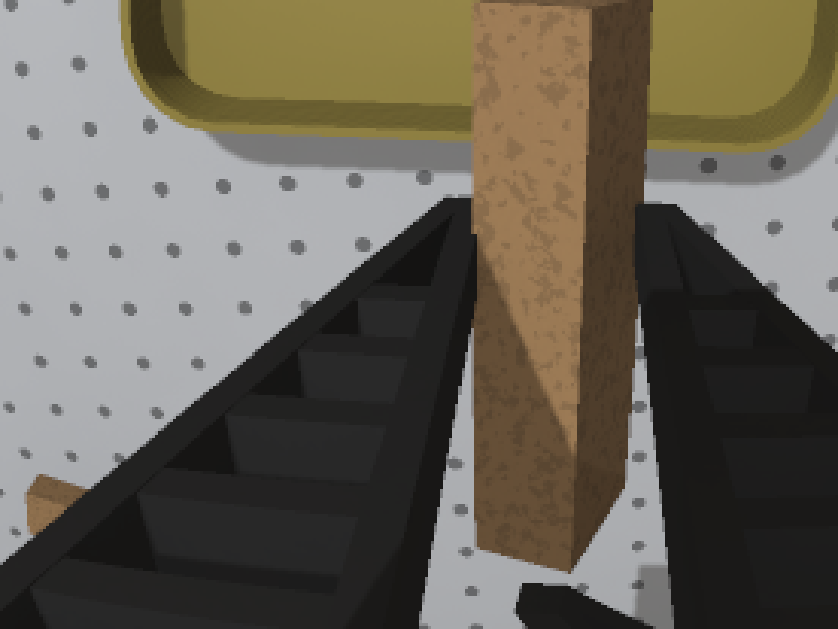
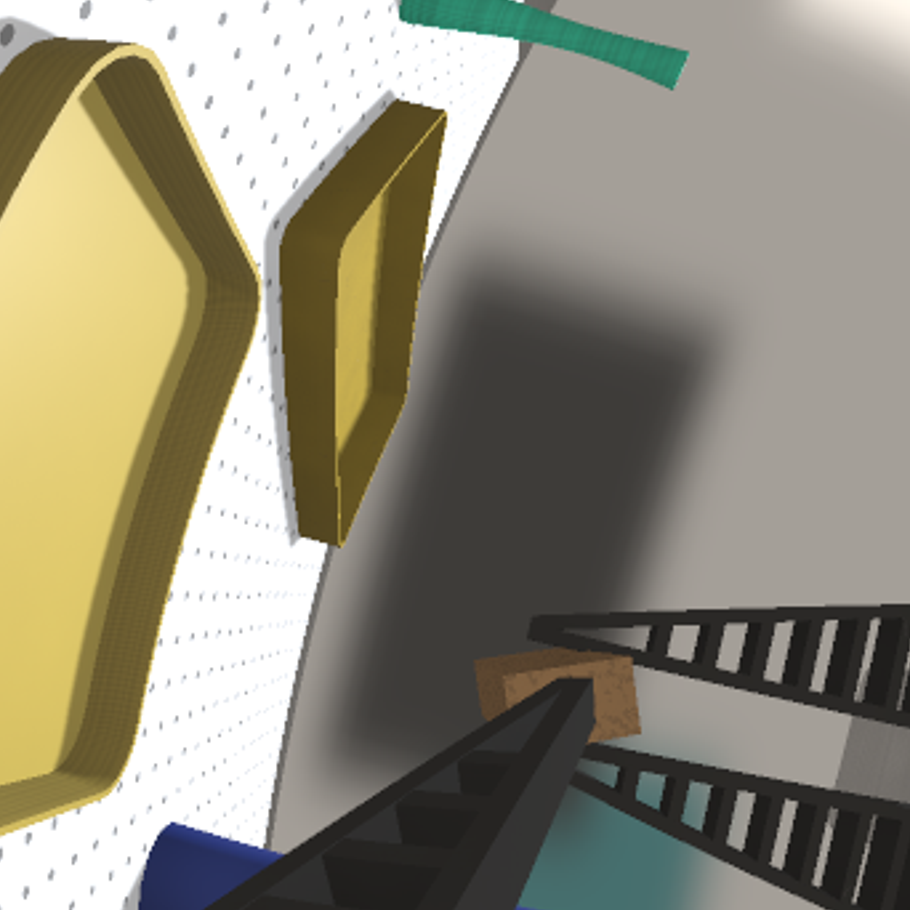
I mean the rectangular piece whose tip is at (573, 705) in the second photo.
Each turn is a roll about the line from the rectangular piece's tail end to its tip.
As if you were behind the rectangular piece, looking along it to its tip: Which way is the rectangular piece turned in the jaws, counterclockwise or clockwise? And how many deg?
clockwise, 21 deg
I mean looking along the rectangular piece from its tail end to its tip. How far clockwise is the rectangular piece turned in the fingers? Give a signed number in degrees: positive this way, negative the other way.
21
